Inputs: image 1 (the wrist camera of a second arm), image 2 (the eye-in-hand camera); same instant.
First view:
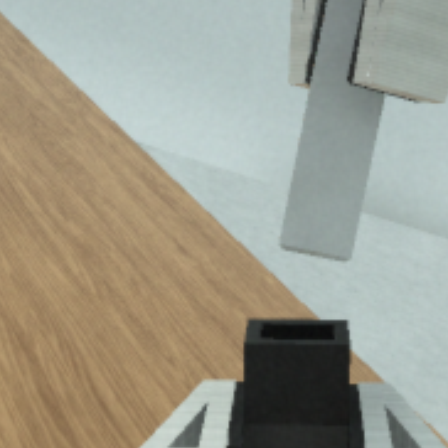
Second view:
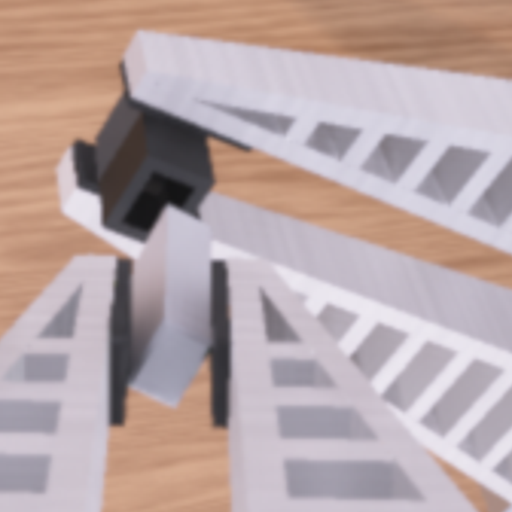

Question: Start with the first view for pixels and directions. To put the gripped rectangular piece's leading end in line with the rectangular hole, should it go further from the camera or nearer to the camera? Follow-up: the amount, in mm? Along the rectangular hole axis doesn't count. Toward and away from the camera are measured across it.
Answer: 0 mm
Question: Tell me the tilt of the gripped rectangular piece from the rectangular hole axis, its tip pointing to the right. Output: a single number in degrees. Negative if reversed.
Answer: -10
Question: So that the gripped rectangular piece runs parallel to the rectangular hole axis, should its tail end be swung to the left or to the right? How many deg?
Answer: 10° left
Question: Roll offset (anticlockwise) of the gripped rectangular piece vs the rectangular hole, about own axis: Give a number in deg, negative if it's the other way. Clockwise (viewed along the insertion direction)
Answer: 0
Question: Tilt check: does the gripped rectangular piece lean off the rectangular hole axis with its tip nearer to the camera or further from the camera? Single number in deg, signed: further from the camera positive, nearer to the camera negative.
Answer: -12
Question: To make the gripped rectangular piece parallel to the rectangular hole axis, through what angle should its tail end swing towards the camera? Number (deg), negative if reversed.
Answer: 12
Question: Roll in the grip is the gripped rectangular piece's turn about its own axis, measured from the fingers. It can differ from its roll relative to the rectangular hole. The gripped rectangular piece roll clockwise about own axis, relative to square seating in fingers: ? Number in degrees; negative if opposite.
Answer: 27
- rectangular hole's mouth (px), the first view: (297, 331)
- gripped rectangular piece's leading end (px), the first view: (313, 255)
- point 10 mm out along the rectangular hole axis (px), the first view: (298, 262)
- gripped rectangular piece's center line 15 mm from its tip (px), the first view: (335, 146)
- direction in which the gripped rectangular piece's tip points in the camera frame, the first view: [-0.20, 0.97, 0.12]
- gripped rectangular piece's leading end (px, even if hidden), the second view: (172, 243)
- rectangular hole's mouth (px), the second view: (158, 205)
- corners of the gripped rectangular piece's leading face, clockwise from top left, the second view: (169, 209), (204, 226), (174, 276), (140, 259)
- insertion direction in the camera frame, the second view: [-0.08, -0.62, 0.78]
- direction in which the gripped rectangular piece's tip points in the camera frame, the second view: [0.01, -0.40, 0.92]
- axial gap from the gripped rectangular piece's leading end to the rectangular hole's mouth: 11 mm
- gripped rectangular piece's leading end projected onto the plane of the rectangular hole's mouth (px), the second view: (165, 196)
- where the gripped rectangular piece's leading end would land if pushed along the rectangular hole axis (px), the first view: (311, 331)
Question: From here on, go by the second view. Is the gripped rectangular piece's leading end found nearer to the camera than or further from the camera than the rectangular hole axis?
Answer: nearer
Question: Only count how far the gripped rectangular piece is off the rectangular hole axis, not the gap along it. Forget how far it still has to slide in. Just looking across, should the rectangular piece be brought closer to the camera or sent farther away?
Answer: farther away
